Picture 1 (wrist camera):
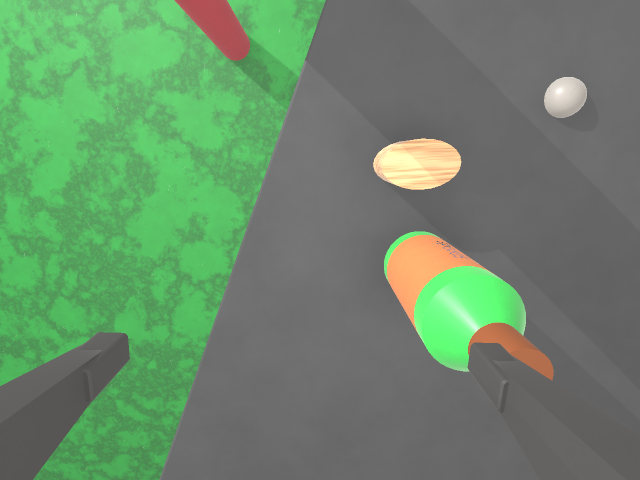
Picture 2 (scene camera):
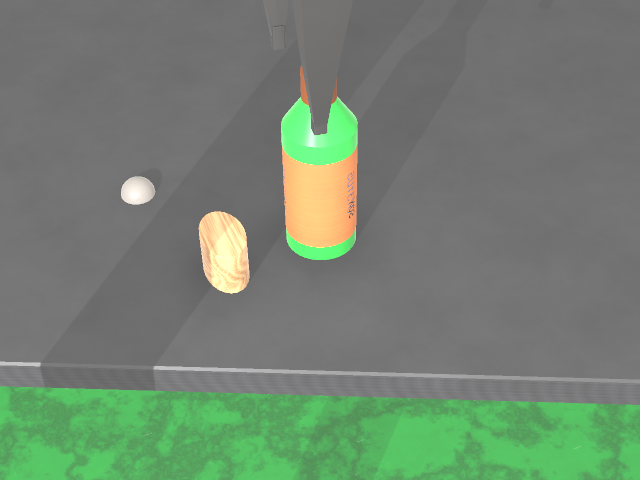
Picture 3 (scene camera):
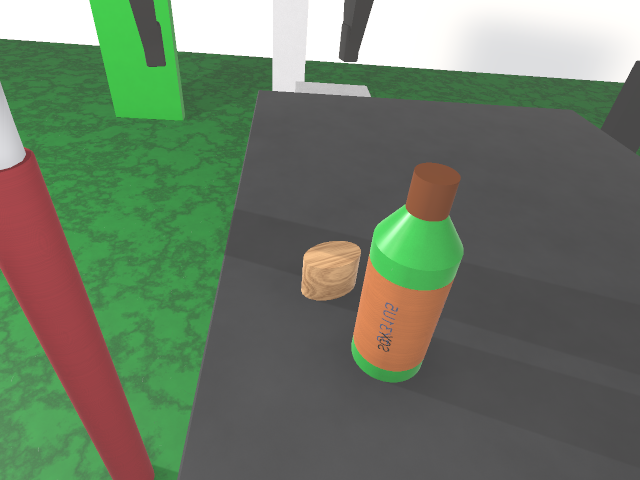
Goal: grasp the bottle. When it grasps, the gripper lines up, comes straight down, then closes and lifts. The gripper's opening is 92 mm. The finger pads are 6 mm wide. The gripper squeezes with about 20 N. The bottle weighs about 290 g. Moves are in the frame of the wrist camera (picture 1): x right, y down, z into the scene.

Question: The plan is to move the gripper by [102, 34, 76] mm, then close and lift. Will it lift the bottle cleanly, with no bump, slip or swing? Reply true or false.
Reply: true
